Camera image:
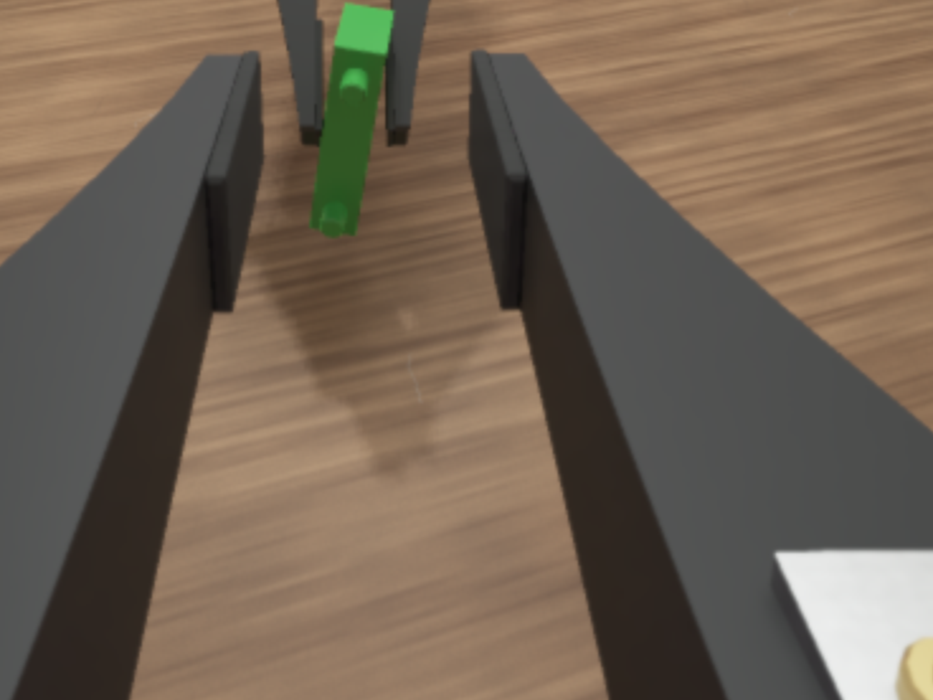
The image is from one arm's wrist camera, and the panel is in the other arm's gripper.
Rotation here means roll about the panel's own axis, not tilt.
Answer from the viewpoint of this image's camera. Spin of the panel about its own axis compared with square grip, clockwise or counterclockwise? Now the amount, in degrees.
Clockwise, 7°

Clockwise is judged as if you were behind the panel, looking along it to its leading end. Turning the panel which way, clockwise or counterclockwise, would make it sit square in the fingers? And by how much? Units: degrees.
Clockwise, 7°

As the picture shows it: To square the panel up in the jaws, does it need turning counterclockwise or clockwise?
Counterclockwise

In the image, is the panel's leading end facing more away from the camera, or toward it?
Toward

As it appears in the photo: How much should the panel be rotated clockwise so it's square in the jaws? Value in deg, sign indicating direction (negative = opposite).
-7
